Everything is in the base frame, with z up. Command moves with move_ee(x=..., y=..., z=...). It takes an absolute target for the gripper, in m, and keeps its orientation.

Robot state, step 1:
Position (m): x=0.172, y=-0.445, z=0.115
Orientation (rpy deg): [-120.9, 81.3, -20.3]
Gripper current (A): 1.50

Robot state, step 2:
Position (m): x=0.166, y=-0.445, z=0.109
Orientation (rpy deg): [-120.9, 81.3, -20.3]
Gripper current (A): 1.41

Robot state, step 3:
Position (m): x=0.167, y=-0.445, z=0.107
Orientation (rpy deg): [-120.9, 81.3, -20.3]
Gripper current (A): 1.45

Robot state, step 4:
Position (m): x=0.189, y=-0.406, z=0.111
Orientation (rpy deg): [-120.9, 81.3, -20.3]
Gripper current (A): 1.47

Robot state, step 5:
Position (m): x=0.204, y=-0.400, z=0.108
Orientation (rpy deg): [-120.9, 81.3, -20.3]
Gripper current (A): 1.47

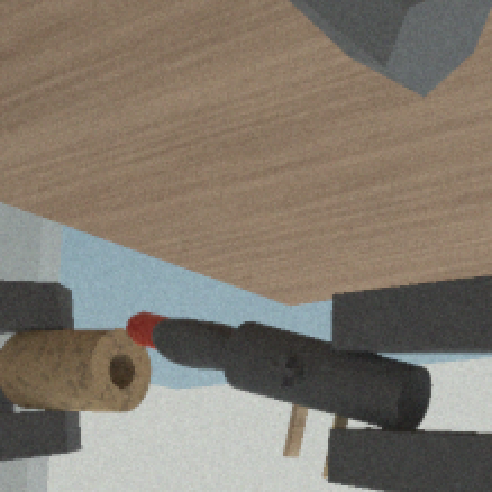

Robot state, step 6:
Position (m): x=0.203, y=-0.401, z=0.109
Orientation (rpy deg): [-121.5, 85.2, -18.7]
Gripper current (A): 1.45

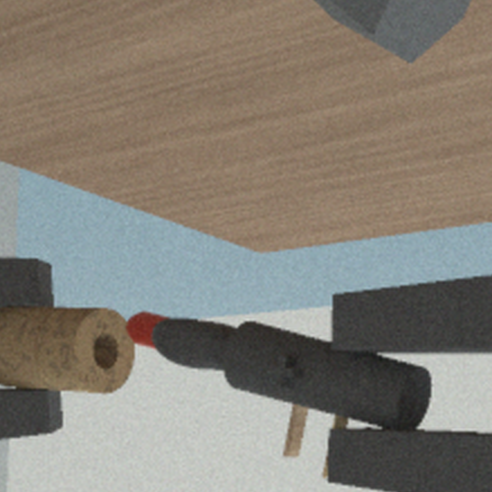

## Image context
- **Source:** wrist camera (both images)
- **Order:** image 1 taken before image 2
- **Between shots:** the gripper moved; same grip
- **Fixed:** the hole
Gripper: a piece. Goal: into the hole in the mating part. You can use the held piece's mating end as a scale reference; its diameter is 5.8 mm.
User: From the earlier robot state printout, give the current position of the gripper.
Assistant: x=0.203, y=-0.401, z=0.109
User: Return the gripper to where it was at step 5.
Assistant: move_ee(x=0.204, y=-0.400, z=0.108)
